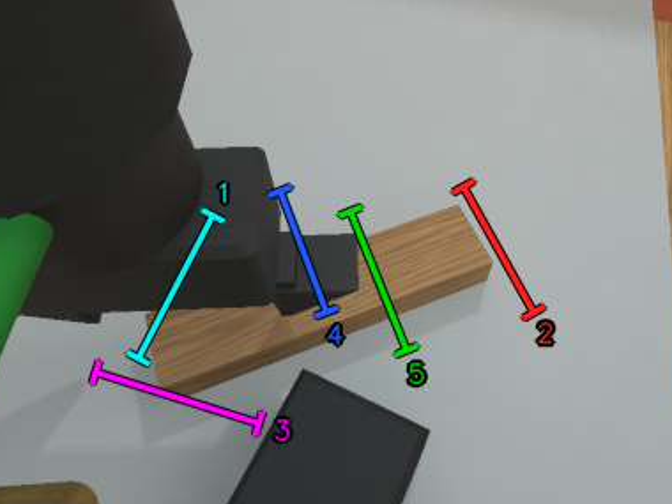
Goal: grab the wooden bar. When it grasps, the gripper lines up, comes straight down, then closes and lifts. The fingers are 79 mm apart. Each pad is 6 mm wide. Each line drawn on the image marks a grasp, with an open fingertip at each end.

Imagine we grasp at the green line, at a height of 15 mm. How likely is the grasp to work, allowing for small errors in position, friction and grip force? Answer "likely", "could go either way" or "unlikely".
likely
